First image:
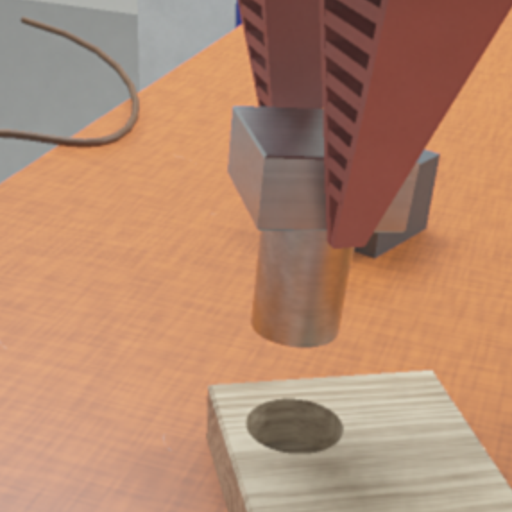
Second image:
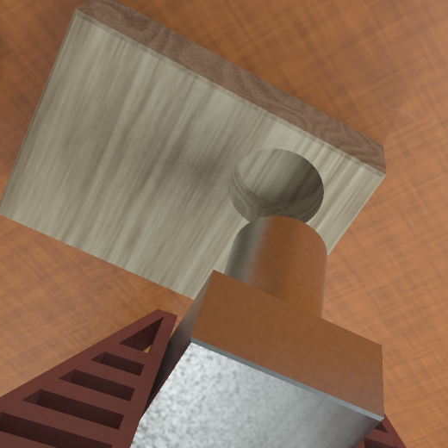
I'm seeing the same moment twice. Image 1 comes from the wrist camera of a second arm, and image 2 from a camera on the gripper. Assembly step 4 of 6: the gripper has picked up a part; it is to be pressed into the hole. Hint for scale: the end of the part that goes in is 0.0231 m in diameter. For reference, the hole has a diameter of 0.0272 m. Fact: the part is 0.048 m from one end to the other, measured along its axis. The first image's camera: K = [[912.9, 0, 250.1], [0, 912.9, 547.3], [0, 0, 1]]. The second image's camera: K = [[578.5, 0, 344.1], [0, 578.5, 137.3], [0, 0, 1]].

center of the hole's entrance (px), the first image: (294, 425)
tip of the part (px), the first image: (294, 325)
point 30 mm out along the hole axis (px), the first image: (304, 327)
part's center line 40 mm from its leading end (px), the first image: (317, 167)
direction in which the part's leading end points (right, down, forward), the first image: [-0.10, 0.75, 0.65]
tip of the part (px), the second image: (279, 254)
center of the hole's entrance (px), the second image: (276, 190)
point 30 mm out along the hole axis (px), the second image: (261, 256)
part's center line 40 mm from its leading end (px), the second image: (251, 398)
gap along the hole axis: 28 mm
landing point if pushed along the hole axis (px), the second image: (290, 193)
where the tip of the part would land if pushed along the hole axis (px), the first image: (286, 417)

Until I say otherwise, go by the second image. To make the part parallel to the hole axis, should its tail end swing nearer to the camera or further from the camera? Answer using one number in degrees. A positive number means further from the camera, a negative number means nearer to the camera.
-3

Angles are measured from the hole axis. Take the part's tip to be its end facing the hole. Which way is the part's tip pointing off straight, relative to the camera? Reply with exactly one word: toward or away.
toward

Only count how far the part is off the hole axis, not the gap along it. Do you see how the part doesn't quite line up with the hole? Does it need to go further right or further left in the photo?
It needs to go further left.

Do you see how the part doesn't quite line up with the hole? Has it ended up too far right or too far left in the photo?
It's ended up too far right.

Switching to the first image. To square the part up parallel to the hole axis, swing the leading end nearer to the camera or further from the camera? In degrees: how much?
further, 1°

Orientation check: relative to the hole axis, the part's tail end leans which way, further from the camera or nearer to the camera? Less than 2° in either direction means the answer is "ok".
ok

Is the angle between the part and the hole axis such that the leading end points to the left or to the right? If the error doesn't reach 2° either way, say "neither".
left

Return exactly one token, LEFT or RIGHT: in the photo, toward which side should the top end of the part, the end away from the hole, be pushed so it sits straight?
LEFT
